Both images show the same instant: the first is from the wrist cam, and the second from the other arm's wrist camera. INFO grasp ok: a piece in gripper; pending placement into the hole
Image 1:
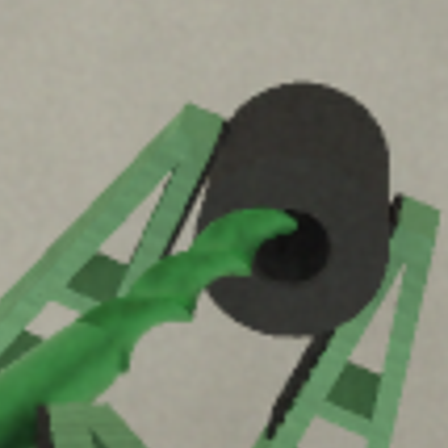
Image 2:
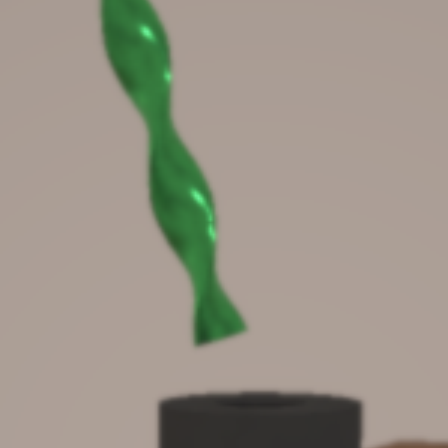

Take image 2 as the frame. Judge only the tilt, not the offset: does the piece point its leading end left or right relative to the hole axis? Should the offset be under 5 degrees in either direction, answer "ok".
Right
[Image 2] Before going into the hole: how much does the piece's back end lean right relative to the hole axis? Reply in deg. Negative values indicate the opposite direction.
-16
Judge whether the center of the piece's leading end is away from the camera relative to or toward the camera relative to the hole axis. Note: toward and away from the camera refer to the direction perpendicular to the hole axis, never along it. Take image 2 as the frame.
Away
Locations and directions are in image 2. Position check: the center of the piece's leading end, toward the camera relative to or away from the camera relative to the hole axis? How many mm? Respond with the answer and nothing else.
Away, 3.8 mm
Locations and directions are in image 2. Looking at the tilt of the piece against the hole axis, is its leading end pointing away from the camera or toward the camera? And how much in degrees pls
Away, 2 degrees
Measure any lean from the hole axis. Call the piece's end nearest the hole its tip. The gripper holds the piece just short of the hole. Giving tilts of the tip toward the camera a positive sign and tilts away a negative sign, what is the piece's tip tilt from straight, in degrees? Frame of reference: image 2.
-2°
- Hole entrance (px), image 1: (290, 248)
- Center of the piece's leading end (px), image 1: (267, 221)
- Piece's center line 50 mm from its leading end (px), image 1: (58, 378)
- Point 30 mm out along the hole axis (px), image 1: (274, 367)
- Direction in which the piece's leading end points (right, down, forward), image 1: [0.46, -0.28, 0.84]
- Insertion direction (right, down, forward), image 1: [0.21, -0.38, 0.90]
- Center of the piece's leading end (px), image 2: (221, 338)
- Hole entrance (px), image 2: (260, 402)
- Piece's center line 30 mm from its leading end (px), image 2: (132, 28)
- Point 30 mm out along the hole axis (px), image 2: (260, 77)
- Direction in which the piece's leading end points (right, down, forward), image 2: [0.27, 0.94, 0.21]
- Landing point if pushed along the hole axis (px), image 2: (221, 398)
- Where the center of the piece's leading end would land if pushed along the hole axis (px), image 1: (271, 202)
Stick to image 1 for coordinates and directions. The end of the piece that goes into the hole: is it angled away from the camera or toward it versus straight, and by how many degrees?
Away from the camera, 3°
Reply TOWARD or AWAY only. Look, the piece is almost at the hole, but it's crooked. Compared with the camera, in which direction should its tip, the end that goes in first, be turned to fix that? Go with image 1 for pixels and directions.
TOWARD
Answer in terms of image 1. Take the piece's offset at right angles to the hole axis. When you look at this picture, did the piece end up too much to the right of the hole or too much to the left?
left
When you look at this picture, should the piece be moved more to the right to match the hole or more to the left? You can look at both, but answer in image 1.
right
